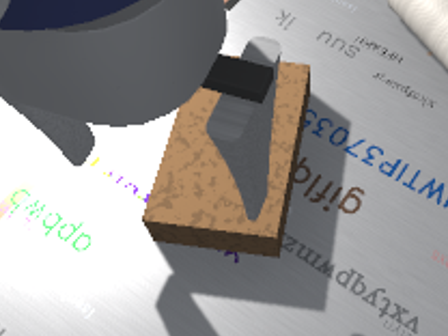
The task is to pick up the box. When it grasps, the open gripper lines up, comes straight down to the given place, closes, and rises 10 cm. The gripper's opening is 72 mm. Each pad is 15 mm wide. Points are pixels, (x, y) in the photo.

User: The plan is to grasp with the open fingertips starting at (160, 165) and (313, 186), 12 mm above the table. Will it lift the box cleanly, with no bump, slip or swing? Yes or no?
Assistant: Yes
